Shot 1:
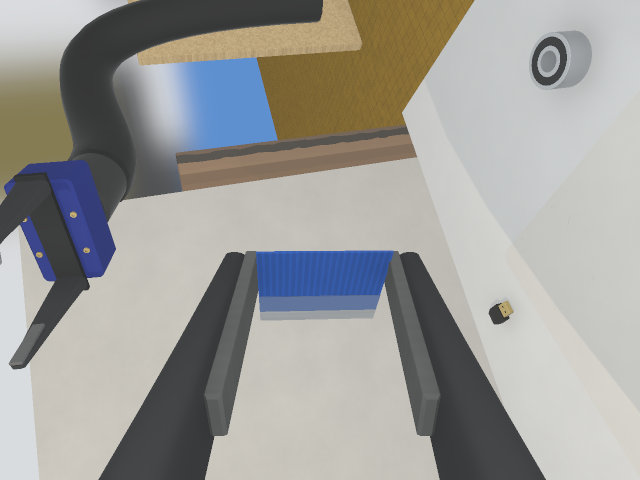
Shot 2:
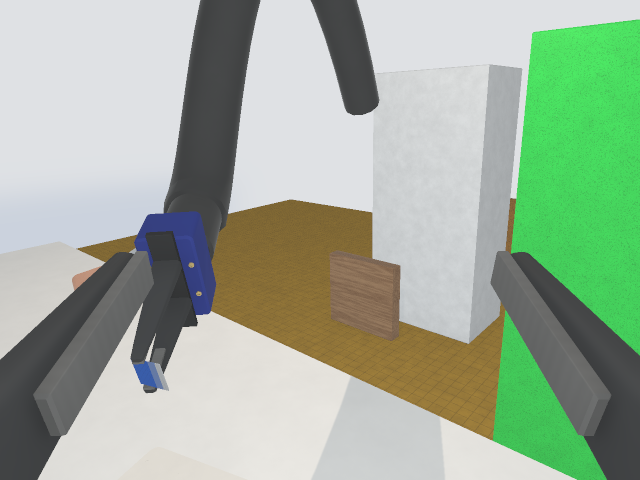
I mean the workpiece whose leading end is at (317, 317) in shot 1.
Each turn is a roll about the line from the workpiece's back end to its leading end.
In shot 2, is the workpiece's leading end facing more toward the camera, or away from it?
Toward
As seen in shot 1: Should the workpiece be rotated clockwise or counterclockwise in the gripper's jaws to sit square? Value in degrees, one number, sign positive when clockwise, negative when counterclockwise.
4
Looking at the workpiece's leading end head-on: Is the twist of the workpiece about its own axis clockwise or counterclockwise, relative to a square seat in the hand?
Clockwise
